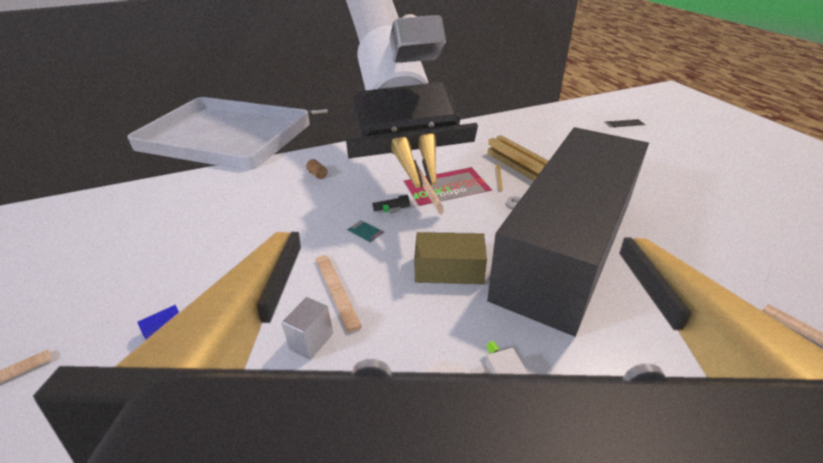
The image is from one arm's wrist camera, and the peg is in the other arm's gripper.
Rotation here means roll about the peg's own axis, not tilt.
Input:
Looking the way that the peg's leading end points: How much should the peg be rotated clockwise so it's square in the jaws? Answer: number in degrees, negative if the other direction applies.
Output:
-12
